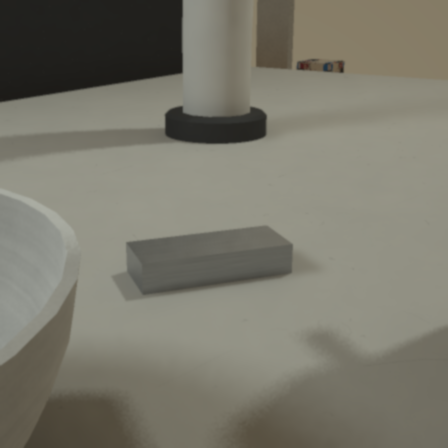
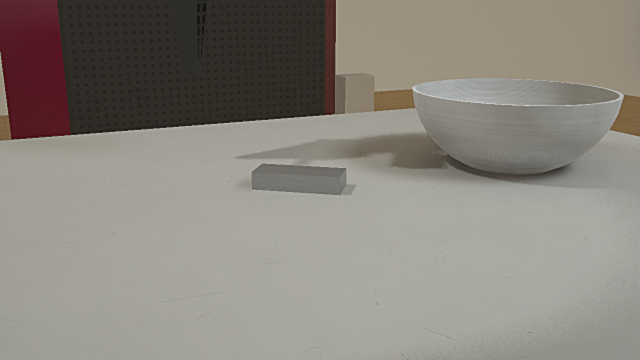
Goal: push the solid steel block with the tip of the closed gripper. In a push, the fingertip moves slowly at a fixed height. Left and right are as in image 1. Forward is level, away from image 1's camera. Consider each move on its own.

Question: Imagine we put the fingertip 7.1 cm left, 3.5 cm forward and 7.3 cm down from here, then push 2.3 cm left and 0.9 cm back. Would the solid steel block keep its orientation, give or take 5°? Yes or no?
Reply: Yes

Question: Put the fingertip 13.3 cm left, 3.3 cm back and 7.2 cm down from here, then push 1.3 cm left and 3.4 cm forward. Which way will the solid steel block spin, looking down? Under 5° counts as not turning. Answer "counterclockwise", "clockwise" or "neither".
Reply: clockwise

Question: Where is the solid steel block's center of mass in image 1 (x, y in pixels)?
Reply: (209, 257)
